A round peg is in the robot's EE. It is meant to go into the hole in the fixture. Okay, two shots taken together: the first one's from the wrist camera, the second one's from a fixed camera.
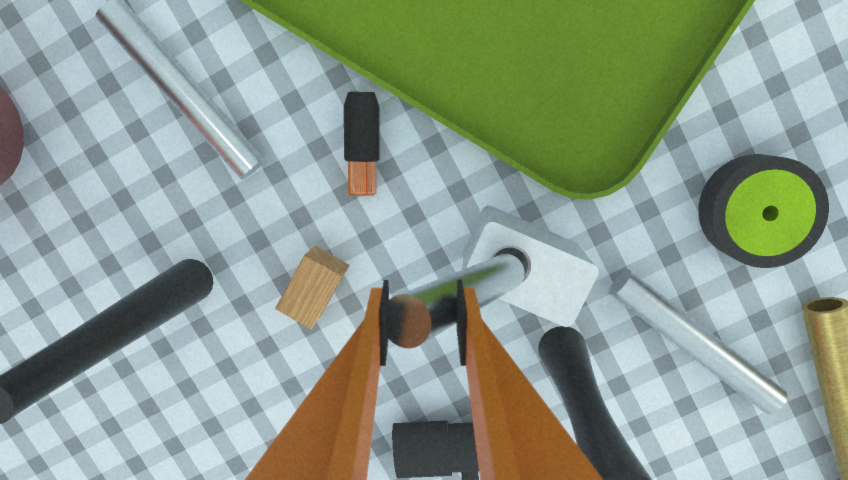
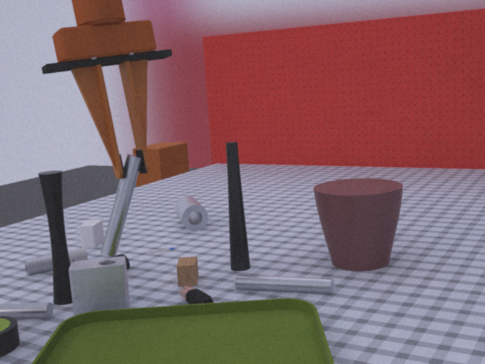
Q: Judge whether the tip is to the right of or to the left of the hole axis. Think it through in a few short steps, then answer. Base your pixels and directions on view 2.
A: Tip at [108, 253], hole at [107, 262]
Gap along the axis ≈ 7.2 mm
Pushed straight in, it lands at [109, 261]
Its miss has a component of 1.7 px to the right
Scale that way ≈ 1.15 px/mm
Offset = 1.7 / 1.15 = 1.5 mm
Answer: Right
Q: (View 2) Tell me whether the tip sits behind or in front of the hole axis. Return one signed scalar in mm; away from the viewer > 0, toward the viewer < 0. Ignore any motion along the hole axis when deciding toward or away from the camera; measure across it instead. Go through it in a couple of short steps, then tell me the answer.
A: View 2: tip at [108, 253], hole at [107, 262]
View 1: tip at [506, 272], hole at [509, 266]
Let g be the gap along the axis, d the offset away from view 2's camera, and s the offset to the right in view 2
s ≈ 1.5 mm
In view 2 it looks 7.2 mm out along the axis: 0.96 g + 0.28 d = 7.2
In view 1 it looks 1.9 mm out along the axis: 0.24 g + 0.8 d - 0.54 s = 1.9
Solving: g = 7.1 mm, d = 1.2 mm
Answer: 1.2
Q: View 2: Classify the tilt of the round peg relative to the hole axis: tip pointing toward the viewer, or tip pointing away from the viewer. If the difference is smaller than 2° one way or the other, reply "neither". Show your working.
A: If it were straight, the round peg would be seen about 75° from end-on
It's seen about 76° from end-on
Its tail end leans 76 - 75 = 1° away from the viewer, so its tip points toward the viewer
Answer: neither
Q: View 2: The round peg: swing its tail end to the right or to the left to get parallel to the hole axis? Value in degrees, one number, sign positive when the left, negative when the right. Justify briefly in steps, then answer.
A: Tip at [108, 253]
50 mm back along its center line: [122, 200]
If it were straight, that would be at [102, 199]
The difference has a component of 20.2 px to the right
At about 1.16 px/mm, that's 20.2 / 1.16 = 17.4 mm
Its tail end leans asin(17.4 / 50) = 20° that way, so its tip points to the left
Answer: 20
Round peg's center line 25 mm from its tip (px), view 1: [486, 282]
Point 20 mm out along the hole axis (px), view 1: [513, 279]
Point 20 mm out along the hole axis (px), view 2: [105, 240]
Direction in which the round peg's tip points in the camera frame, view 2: [-0.27, 0.96, 0.07]
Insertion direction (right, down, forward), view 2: [0.07, 0.98, 0.17]
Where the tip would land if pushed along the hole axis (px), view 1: [505, 267]
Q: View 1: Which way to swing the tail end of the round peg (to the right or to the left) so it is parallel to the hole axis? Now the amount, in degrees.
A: 20° right
